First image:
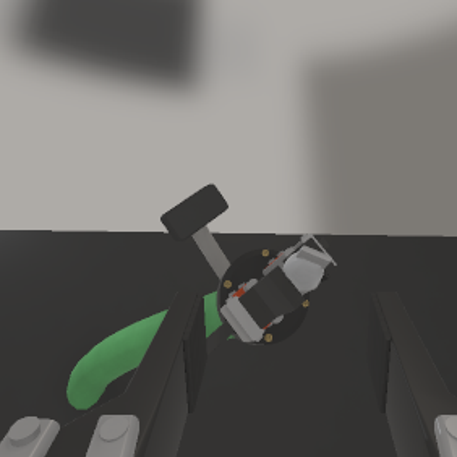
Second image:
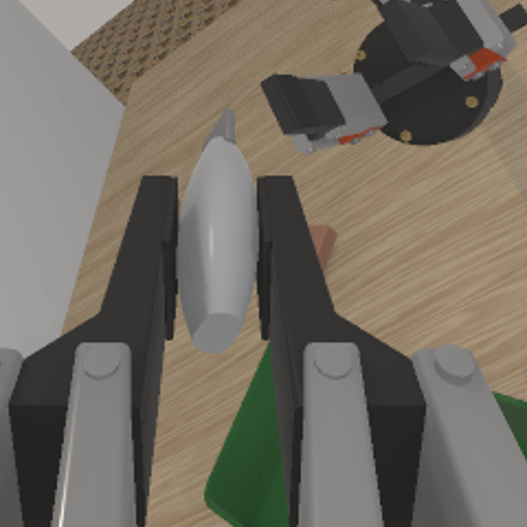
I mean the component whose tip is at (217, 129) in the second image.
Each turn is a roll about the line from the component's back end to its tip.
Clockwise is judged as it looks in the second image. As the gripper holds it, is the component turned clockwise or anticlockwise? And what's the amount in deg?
clockwise, 28.0 deg

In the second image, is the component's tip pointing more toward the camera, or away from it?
away
